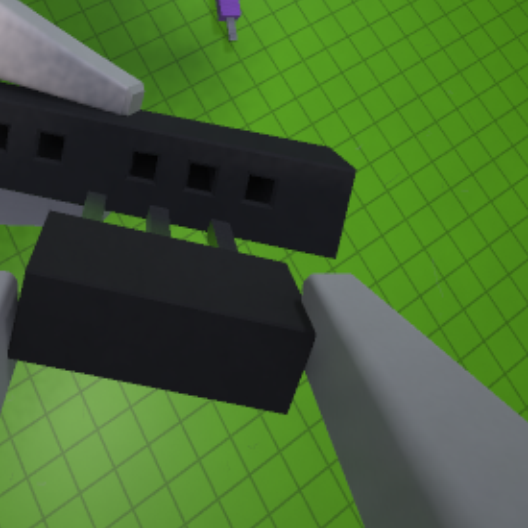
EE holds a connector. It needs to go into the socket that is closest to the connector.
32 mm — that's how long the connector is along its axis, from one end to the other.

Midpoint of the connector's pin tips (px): (157, 215)
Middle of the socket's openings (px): (201, 178)
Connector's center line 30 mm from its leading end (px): (161, 337)
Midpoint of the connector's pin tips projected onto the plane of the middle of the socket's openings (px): (159, 202)
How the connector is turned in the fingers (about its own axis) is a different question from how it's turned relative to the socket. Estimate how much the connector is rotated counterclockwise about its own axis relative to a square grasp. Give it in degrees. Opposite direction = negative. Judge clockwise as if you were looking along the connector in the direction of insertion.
-13
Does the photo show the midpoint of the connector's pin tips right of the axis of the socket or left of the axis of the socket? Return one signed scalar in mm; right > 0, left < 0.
-8
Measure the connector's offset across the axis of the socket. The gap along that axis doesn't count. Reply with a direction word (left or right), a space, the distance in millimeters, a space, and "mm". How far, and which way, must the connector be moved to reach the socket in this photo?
right 8 mm
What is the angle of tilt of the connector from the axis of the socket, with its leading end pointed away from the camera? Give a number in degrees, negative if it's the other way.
-7
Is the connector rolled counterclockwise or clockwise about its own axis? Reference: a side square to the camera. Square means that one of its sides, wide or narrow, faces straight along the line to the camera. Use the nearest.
Clockwise
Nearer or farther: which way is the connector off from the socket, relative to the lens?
Farther
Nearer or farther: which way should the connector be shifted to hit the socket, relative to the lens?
Nearer
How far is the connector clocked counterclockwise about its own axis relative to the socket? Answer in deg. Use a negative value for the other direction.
-4
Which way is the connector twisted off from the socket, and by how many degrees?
Clockwise, 4°
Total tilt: 9°
